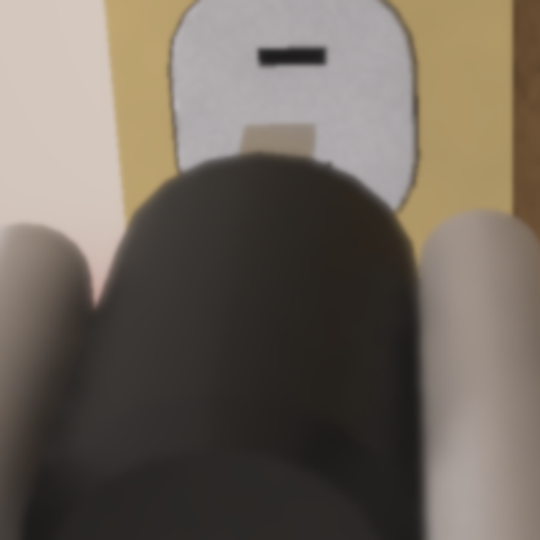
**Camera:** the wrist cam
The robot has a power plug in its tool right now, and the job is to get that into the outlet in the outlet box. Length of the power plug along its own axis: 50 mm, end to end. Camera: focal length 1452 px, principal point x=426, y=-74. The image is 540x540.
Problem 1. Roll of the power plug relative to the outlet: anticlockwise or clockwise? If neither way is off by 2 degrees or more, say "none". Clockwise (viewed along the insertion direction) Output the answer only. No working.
none
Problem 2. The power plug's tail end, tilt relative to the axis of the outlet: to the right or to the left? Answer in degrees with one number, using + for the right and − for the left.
0
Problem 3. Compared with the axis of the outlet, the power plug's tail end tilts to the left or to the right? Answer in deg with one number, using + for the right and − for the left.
0
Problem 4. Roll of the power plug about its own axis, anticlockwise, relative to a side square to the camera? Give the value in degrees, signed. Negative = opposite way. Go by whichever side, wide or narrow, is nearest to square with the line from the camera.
11
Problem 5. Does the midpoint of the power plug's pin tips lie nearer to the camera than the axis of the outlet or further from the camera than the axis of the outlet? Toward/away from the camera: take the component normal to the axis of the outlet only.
Further
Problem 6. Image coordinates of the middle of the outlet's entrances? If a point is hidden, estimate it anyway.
x=295, y=114
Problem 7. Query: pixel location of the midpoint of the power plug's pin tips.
x=284, y=192
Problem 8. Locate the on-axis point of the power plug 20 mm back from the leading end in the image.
x=265, y=316
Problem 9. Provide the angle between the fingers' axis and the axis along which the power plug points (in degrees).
0
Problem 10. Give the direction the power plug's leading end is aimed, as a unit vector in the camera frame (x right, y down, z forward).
[-0.02, -0.31, 0.95]
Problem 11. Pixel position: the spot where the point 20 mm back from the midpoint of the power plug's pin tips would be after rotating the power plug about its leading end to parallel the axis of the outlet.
x=265, y=316
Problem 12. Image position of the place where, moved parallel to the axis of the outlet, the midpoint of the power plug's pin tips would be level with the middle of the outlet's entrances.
x=295, y=123
